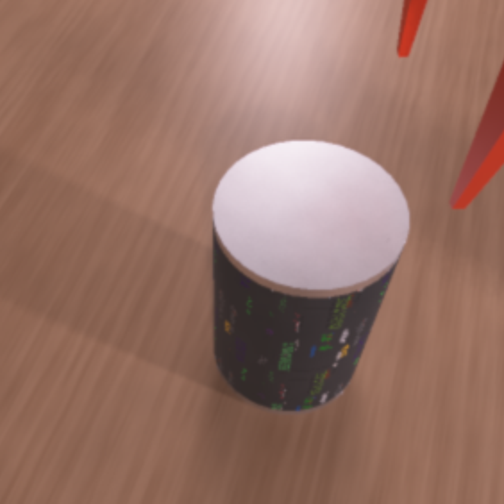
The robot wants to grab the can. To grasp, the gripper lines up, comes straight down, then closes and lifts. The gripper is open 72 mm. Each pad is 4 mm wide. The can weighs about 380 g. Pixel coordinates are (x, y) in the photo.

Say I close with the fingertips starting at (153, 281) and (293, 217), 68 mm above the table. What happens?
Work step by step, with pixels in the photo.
Way in: a finger hits the can at (301, 150).
Answer: A finger hits the can on the way in.
